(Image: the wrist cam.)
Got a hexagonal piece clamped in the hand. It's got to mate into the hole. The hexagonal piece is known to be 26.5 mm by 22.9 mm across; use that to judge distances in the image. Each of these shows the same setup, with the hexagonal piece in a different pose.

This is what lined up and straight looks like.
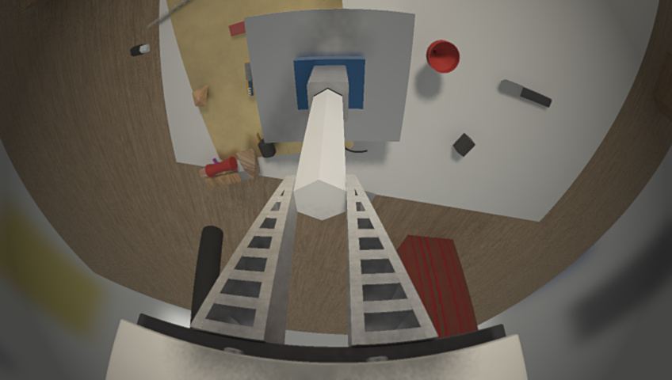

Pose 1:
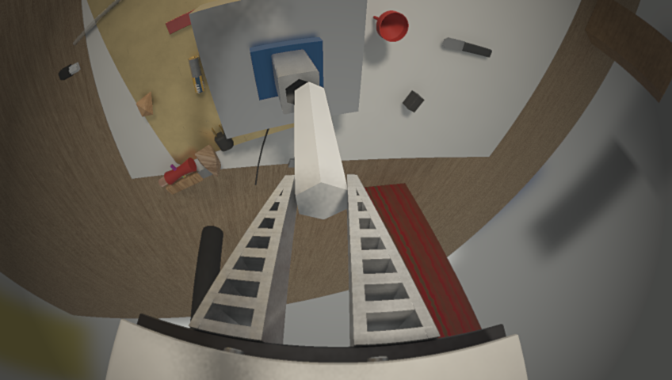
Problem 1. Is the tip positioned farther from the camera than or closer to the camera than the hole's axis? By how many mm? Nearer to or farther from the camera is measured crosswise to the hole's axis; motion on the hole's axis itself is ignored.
farther, 1.8 mm
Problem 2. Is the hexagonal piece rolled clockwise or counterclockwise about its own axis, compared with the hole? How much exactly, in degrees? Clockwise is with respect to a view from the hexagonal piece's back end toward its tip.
0°
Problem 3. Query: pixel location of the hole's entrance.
[300, 93]

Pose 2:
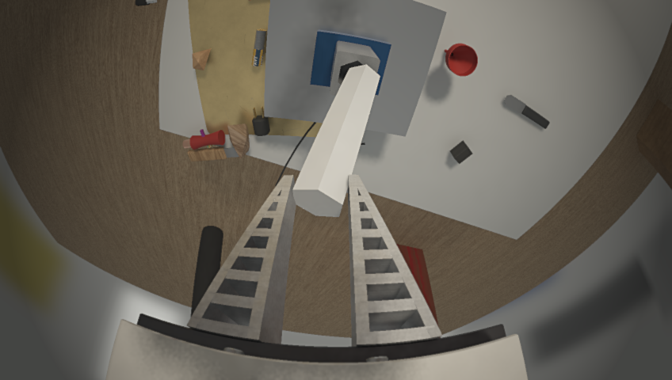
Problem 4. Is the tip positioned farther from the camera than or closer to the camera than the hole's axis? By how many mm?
farther, 2.1 mm
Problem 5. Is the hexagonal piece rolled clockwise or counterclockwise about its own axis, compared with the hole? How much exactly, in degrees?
counterclockwise, 1°
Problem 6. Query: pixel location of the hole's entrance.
[354, 76]

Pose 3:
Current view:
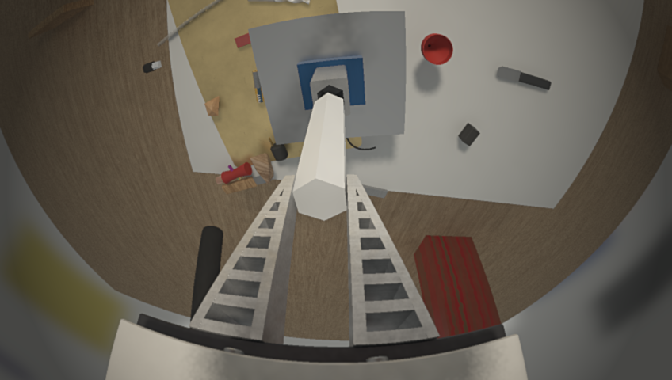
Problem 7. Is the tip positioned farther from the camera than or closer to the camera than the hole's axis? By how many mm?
farther, 0.2 mm
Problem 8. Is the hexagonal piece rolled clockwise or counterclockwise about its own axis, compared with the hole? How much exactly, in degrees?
0°
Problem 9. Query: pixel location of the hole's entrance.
[330, 98]

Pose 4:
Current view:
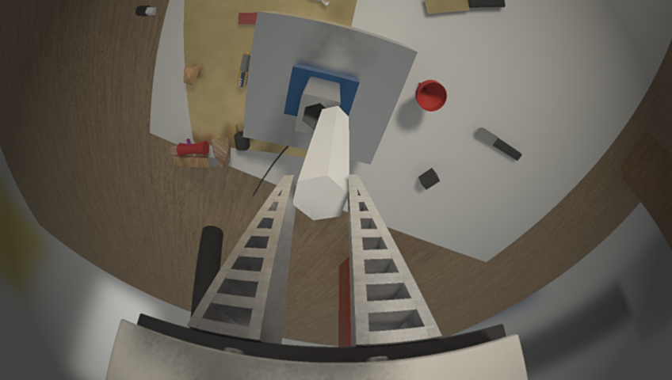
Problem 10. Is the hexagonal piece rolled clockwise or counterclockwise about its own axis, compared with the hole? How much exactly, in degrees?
clockwise, 1°
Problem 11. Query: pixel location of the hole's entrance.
[316, 116]

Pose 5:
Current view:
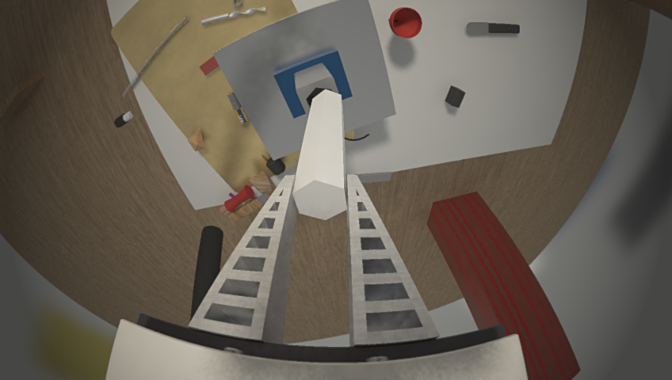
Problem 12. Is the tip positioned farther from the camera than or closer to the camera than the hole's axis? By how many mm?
closer, 0.6 mm
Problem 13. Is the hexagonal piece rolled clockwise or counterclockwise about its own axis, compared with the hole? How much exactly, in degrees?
clockwise, 10°
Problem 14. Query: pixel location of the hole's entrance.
[321, 100]

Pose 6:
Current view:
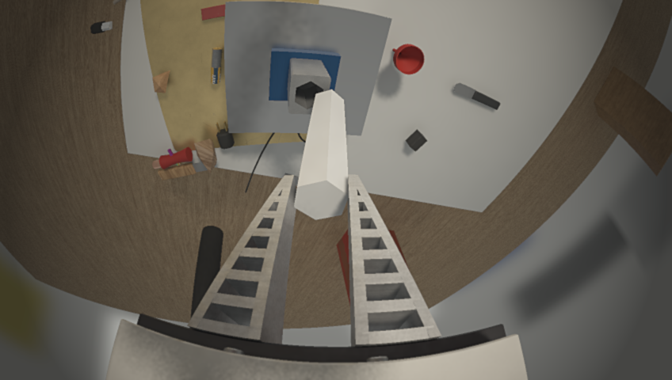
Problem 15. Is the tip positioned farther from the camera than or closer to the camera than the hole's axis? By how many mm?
farther, 6.5 mm
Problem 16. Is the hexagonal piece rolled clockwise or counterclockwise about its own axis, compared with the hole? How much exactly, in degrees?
clockwise, 4°
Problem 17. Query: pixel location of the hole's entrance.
[309, 95]

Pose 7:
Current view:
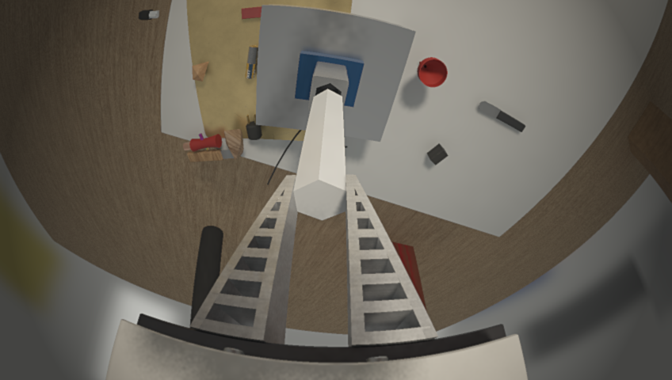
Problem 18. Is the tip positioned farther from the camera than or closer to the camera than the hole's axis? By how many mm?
closer, 4.7 mm
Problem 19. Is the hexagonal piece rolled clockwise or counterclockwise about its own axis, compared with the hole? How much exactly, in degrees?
counterclockwise, 11°
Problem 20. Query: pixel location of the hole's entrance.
[327, 96]
